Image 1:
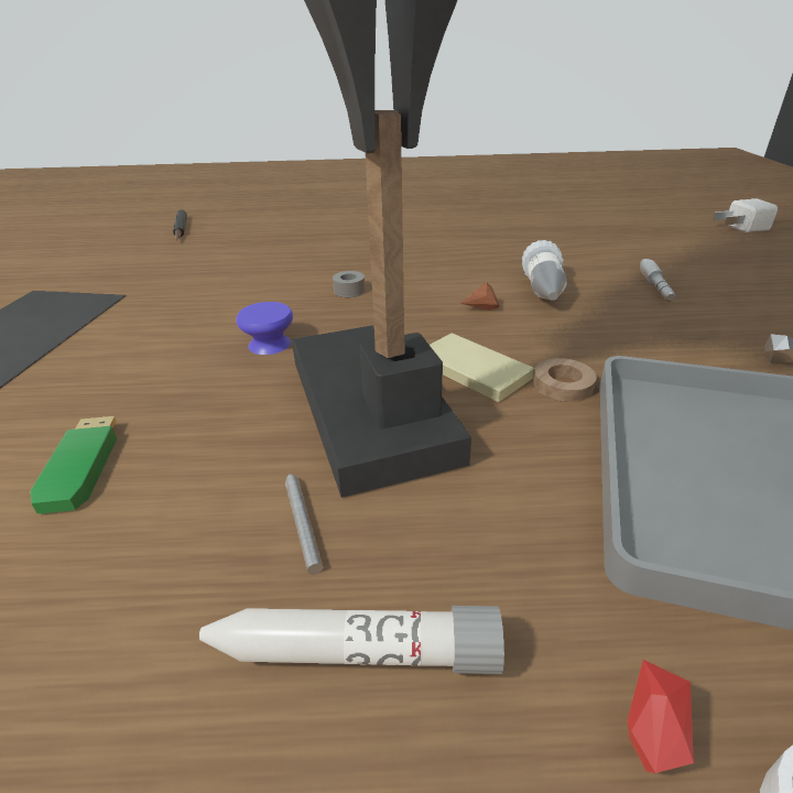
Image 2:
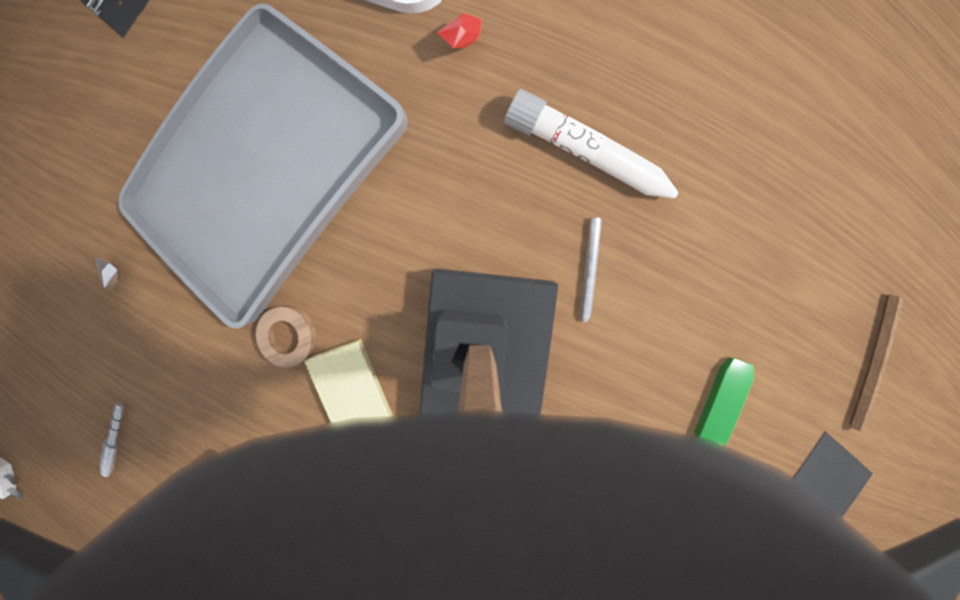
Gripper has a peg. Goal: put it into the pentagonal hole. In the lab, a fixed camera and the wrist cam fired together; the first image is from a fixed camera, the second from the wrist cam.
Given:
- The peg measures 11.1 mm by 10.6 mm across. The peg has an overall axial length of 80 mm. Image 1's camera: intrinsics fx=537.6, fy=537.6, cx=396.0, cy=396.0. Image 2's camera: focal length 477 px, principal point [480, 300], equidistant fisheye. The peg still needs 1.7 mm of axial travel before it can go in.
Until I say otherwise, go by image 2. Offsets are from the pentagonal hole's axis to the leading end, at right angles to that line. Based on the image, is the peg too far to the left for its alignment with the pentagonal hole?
No

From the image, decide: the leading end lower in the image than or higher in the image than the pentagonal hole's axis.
higher

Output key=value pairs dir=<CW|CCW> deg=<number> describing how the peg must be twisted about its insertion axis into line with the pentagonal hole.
dir=CW deg=6

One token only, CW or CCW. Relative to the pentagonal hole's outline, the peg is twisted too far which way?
CCW
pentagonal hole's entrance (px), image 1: [399, 352]
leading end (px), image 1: [390, 351]
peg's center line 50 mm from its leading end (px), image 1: [386, 216]
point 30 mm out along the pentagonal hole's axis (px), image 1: [398, 277]
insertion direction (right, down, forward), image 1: [0.02, 0.82, 0.57]
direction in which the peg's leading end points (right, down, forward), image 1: [0.02, 0.82, 0.57]
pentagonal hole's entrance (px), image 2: [468, 358]
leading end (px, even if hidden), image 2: [480, 358]
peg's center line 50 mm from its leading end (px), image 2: [480, 407]
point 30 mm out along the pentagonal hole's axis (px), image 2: [466, 384]
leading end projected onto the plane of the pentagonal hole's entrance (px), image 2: [480, 356]
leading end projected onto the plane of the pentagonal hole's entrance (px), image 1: [391, 355]
